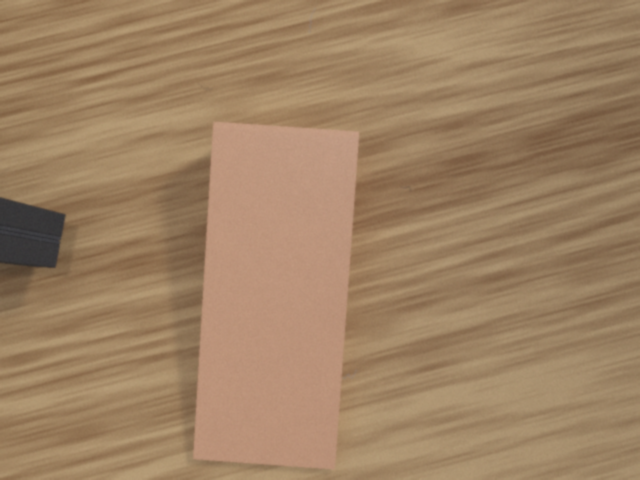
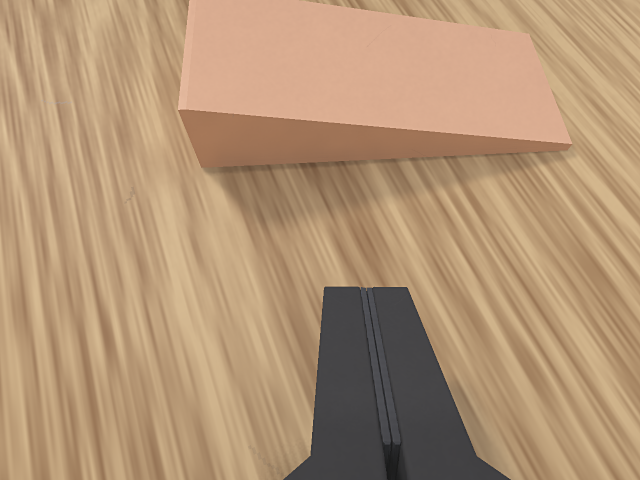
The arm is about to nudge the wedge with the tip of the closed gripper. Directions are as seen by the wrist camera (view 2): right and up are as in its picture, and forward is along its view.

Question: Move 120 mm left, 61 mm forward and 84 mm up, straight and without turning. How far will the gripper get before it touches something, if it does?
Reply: About 18 mm

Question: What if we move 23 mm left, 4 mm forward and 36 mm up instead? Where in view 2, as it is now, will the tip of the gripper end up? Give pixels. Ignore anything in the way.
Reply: (263, 170)

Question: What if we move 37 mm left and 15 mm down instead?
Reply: (197, 393)

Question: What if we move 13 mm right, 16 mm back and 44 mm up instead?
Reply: (443, 110)
